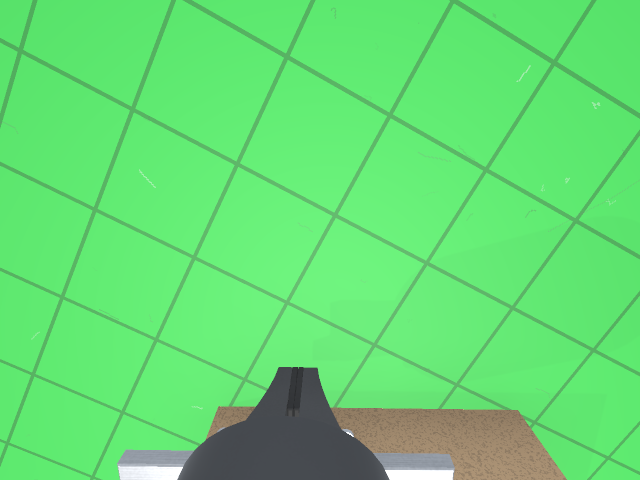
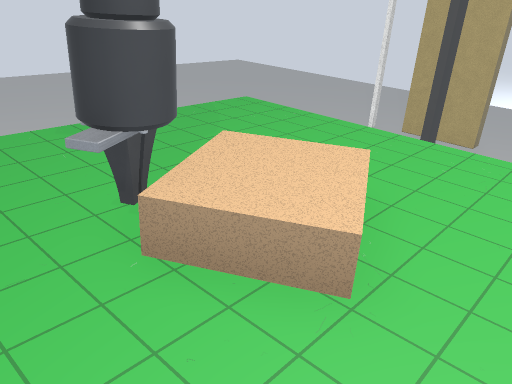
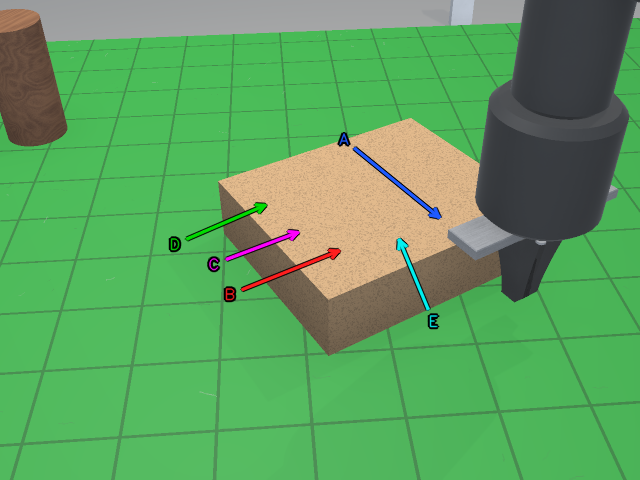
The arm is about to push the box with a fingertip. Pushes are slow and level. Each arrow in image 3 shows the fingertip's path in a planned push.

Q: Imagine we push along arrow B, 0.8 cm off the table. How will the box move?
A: It slides along with almost no turn.
